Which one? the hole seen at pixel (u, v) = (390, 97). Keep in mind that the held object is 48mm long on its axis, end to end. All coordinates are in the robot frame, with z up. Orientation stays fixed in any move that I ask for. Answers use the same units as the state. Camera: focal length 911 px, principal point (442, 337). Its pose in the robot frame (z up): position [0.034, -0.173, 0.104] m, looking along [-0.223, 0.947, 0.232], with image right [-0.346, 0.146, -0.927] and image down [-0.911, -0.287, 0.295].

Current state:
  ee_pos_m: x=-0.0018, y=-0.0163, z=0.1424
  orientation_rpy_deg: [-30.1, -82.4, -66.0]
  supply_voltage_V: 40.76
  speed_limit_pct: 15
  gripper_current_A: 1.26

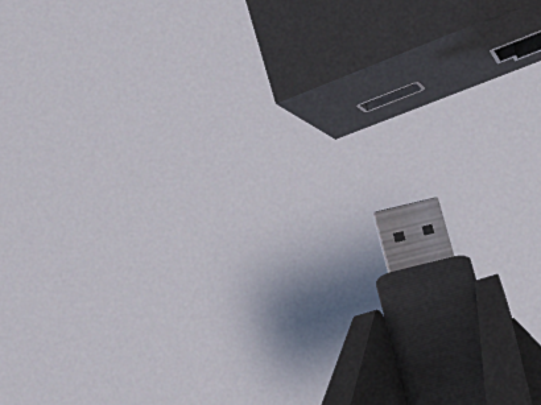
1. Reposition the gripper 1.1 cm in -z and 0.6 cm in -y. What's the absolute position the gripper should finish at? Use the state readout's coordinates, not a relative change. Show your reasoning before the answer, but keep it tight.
Now at x=-0.0018, y=-0.0163, z=0.1424
Move by x=0.0000, y=-0.0060, z=-0.0110
x: -0.0018 + 0.0000 = -0.0018
y: -0.0163 - 0.0060 = -0.0223
z: 0.1424 - 0.0110 = 0.1314
Final answer: x=-0.0018, y=-0.0223, z=0.1314
